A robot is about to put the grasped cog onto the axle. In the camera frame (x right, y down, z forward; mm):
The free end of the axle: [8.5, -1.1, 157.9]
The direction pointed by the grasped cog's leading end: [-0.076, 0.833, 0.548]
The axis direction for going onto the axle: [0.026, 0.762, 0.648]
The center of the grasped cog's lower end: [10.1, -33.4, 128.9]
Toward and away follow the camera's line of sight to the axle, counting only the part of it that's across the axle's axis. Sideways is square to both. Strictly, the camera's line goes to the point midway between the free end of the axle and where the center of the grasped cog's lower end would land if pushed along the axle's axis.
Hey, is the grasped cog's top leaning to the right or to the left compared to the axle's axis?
Right
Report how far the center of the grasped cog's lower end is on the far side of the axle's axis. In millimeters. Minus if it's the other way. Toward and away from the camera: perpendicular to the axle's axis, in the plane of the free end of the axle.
-1
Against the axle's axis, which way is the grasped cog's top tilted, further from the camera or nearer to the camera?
Further
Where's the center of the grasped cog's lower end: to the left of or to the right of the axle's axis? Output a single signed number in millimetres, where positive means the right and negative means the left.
3
